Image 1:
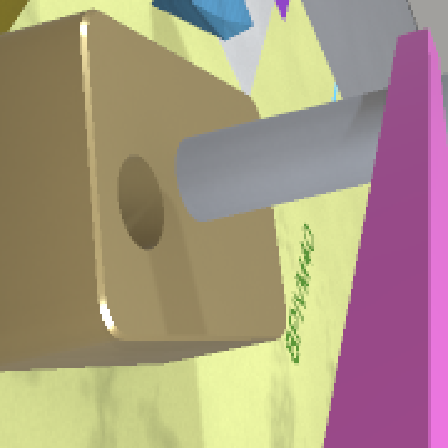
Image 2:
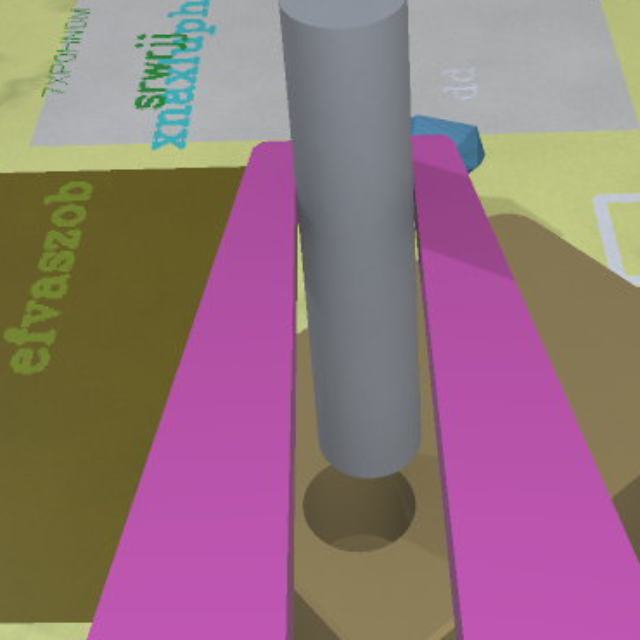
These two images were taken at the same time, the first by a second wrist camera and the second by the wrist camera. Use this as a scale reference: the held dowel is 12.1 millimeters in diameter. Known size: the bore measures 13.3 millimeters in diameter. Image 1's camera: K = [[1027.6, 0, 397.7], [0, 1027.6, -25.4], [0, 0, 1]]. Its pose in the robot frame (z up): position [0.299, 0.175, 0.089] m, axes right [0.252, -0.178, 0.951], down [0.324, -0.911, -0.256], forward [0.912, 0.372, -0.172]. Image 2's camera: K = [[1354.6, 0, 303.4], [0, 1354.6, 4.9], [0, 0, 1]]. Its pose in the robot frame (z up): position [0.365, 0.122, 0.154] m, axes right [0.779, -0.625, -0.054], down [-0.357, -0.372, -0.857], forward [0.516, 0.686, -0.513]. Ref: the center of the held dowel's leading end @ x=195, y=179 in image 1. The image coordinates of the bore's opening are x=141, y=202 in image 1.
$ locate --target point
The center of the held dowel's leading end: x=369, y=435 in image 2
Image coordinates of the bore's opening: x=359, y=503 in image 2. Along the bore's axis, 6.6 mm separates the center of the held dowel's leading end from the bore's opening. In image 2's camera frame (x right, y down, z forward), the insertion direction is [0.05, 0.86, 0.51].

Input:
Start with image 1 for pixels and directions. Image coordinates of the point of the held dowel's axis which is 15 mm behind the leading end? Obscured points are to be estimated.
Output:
x=292, y=155
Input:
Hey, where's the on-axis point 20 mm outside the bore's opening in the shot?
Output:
x=274, y=170
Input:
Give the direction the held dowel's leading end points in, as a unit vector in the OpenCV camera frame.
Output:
[-0.95, 0.26, 0.20]
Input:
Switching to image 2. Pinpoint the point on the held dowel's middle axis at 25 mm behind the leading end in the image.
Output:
x=359, y=278
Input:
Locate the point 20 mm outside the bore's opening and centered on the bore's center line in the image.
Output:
x=353, y=381
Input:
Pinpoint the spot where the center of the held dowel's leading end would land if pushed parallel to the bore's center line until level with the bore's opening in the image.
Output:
x=371, y=474
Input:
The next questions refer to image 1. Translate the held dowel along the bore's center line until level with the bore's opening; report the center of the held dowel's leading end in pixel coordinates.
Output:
x=153, y=189
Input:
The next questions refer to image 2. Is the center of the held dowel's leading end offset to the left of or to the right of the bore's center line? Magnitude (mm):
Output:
2 mm right
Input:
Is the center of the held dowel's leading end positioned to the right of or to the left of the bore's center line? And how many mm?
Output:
2 mm right
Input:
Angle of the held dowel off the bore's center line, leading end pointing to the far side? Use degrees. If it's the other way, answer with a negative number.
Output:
1
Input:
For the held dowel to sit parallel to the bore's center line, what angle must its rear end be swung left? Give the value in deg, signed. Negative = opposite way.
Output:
-1
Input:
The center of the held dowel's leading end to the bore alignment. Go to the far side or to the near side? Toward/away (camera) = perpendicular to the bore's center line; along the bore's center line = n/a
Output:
near side
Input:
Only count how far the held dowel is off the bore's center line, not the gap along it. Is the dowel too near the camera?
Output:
No
